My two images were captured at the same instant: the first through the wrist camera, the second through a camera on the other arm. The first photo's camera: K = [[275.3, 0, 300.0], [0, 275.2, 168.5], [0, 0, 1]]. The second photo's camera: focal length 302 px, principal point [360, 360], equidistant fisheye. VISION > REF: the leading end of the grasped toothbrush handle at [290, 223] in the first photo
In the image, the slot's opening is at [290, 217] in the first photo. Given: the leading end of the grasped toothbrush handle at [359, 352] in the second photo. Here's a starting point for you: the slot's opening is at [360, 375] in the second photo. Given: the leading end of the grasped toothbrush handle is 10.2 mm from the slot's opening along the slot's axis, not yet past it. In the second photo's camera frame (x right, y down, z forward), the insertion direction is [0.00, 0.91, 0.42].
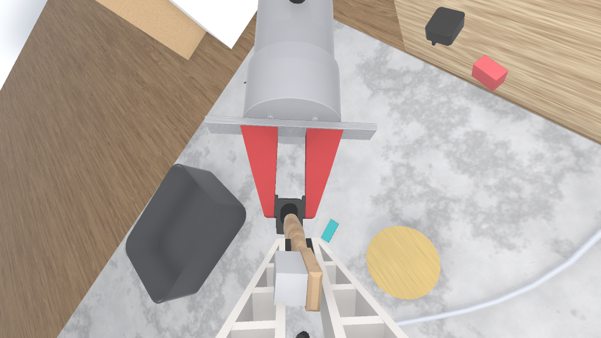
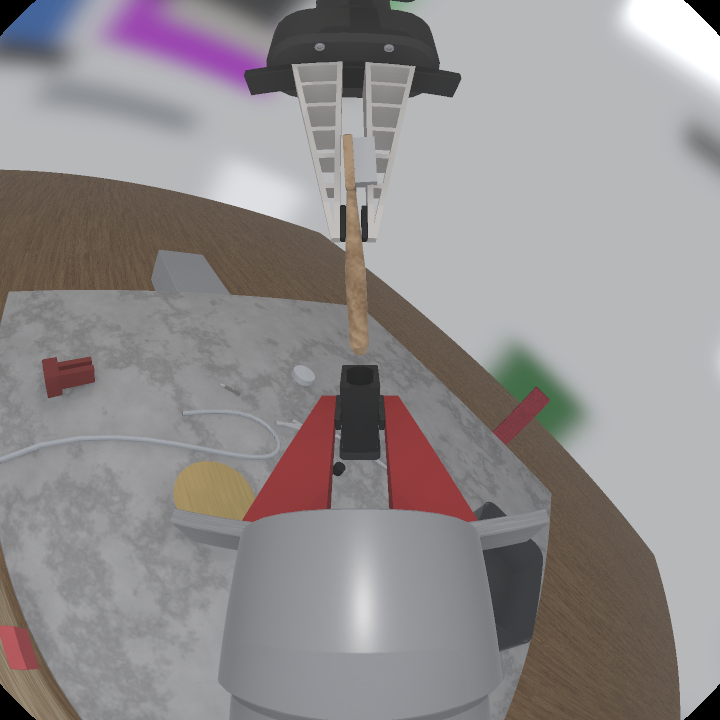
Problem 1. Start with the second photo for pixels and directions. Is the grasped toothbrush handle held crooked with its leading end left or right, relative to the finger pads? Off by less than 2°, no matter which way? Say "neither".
right
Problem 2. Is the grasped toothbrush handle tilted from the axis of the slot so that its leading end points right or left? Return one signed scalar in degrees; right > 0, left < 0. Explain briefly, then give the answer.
Leading end at [359, 352]
50 mm back along its center line: [353, 238]
If it were straight, that would be at [359, 237]
The difference has a component of 6.3 px left
At about 2.44 px/mm, that's 6.3 / 2.44 = 2.6 mm
Its tail end leans asin(2.6 / 50) = 3° that way, so its leading end points right
Final answer: 3
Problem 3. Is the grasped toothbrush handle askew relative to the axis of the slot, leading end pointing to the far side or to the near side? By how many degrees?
6° to the near side
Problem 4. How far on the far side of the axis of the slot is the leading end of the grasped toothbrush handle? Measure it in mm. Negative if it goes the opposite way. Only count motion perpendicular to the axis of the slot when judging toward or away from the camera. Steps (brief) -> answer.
Leading end at [359, 352], slot at [360, 375]
Gap along the axis ≈ 10.2 mm
Pushed straight in, it lands at [359, 372]
Its miss has a component of 3.0 px to the far side
Scale that way ≈ 1.0 px/mm
Offset = 3.0 / 1.0 = 3.0 mm
Final answer: 3.0
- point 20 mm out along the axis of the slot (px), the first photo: [290, 219]
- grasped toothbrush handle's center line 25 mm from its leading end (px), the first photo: [293, 232]
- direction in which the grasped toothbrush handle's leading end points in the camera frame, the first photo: [-0.11, 0.00, 0.99]
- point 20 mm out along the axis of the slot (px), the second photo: [360, 333]
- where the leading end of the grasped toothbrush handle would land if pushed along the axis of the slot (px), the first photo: [289, 221]
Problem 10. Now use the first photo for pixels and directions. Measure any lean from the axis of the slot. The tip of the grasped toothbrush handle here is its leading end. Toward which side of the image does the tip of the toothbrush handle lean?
Left
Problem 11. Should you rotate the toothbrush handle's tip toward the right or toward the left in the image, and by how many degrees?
Toward the right, 3°
